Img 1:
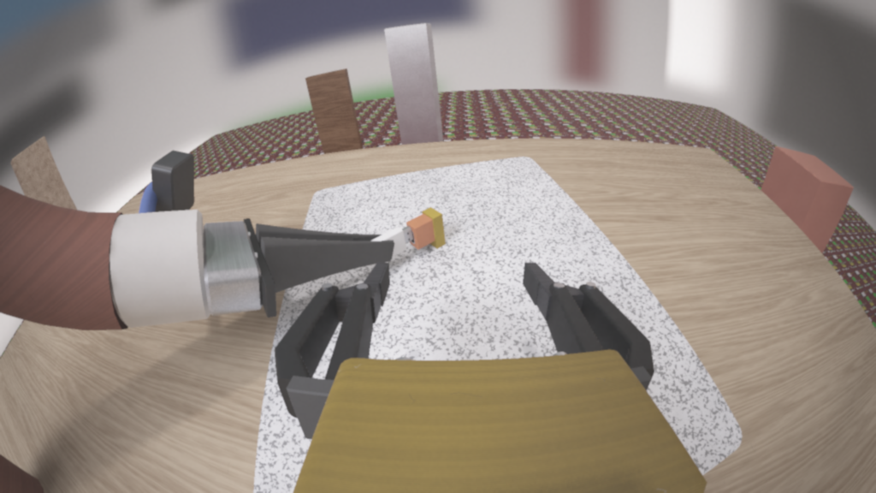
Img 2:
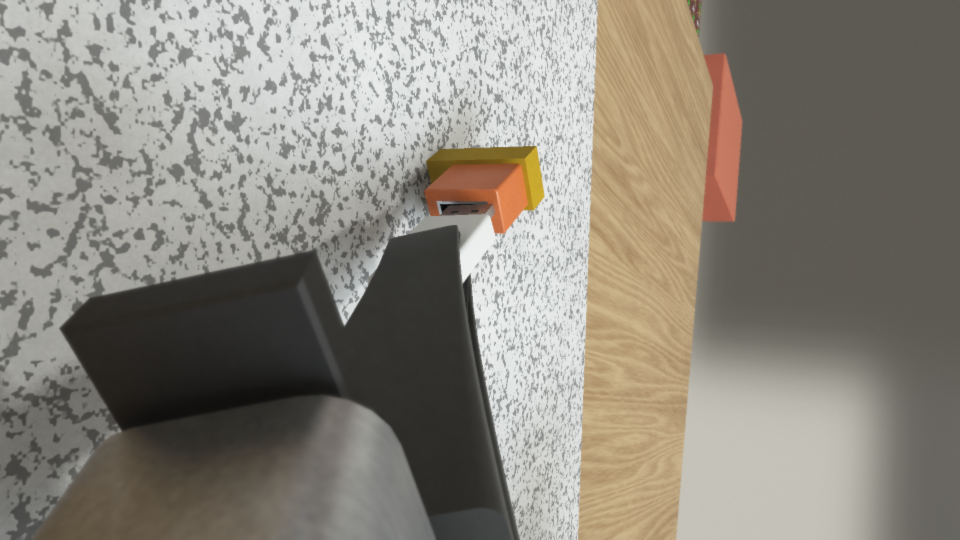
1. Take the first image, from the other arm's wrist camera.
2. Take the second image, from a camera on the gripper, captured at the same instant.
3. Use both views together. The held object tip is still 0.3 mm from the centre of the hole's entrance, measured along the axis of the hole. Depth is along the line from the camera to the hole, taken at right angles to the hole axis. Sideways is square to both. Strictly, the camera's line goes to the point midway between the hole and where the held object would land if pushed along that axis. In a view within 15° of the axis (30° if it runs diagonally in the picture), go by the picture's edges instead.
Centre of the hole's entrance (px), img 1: [412, 236]
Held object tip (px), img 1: [411, 233]
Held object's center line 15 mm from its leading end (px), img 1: [396, 241]
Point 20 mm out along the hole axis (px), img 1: [392, 246]
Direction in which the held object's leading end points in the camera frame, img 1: [0.76, -0.45, 0.47]
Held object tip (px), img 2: [472, 211]
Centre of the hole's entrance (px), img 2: [463, 211]
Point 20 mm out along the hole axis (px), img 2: [431, 245]
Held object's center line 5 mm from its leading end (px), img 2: [465, 220]
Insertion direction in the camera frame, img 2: [0.41, -0.50, 0.76]
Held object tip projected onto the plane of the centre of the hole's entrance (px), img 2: [473, 211]
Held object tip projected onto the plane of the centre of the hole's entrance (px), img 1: [411, 233]
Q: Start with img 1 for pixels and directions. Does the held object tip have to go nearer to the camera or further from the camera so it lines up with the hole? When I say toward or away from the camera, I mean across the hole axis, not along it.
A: Further
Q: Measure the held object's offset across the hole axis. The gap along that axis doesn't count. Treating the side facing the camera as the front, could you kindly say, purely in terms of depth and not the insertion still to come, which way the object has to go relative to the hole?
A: Toward the back
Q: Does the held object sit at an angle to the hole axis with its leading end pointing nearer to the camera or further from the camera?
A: Further
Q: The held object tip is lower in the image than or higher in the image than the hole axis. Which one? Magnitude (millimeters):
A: Higher, 2.6 mm
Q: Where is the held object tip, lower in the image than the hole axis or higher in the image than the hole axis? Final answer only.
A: Higher
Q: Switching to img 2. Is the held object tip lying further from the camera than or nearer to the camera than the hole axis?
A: Nearer
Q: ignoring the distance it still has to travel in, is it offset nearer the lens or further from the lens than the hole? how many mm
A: nearer the lens, 2.5 mm
